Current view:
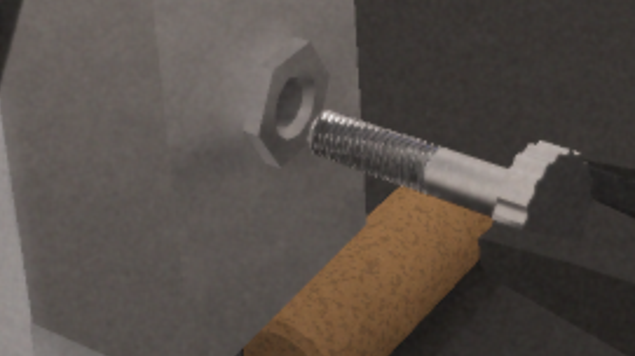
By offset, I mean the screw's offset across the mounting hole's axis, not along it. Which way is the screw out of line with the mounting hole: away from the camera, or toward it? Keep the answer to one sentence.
It is out of line away from the camera.
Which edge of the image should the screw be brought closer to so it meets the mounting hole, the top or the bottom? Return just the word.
top
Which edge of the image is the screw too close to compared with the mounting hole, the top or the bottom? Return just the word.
bottom
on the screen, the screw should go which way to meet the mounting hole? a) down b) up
b
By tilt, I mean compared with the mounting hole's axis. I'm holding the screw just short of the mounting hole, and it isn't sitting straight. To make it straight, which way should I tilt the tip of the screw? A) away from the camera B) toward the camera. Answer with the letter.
B
